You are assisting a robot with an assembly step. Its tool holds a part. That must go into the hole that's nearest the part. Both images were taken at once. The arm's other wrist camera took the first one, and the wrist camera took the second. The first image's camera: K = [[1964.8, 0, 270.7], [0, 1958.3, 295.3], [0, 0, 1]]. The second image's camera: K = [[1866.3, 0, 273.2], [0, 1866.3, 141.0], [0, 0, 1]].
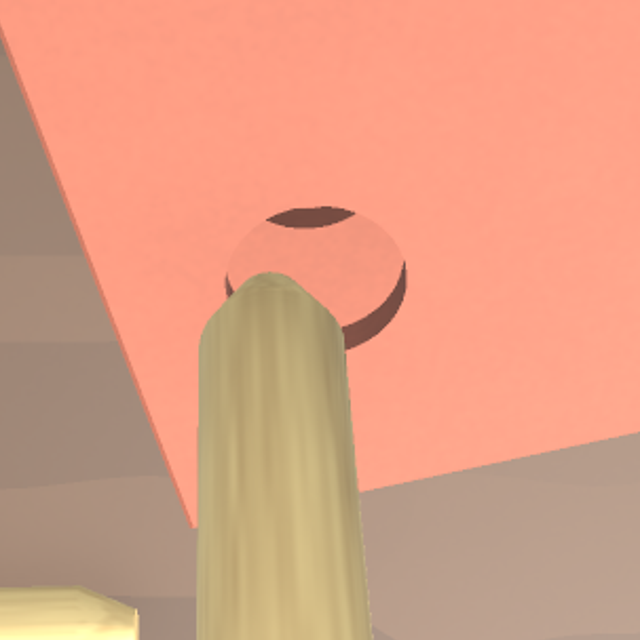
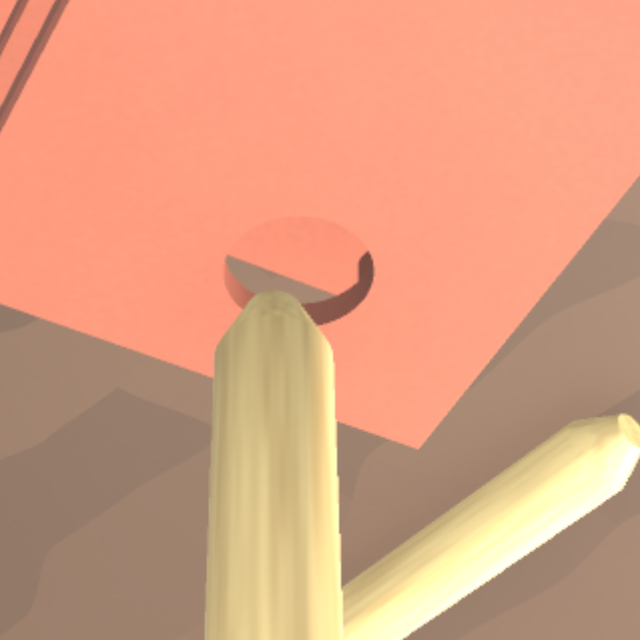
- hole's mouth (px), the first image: [316, 282]
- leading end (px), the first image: [269, 299]
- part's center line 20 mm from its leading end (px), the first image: [278, 497]
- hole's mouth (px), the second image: [298, 273]
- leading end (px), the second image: [273, 310]
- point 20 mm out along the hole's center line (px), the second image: [301, 461]
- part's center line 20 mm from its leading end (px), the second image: [273, 502]
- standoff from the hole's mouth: 1.7 mm
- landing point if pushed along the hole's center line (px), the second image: [273, 295]
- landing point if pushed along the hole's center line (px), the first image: [269, 284]

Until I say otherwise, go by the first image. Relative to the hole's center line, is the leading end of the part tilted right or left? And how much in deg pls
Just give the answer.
0 deg

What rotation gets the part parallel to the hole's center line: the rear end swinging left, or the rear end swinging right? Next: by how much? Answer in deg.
0 deg
